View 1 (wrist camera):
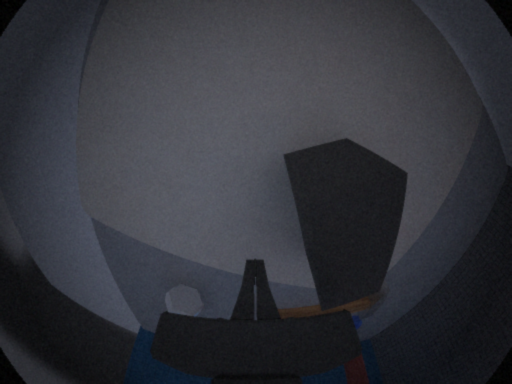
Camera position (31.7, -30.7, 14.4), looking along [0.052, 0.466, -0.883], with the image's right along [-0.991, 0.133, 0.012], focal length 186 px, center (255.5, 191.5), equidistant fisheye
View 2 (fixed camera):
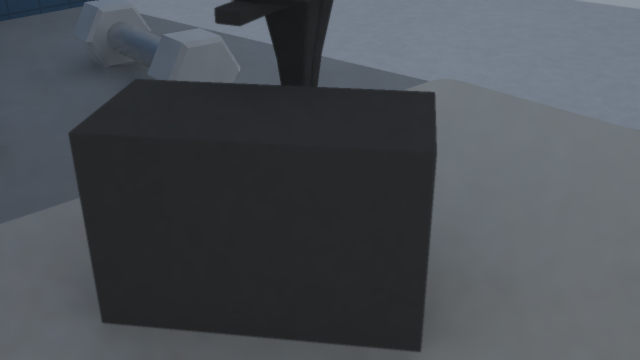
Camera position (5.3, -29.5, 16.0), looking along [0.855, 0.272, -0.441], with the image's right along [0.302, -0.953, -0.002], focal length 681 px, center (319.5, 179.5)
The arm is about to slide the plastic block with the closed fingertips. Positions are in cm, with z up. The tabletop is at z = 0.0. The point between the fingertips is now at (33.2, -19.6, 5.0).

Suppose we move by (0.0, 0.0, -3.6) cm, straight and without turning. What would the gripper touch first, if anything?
The plastic block

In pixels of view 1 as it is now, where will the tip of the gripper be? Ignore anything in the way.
(254, 233)
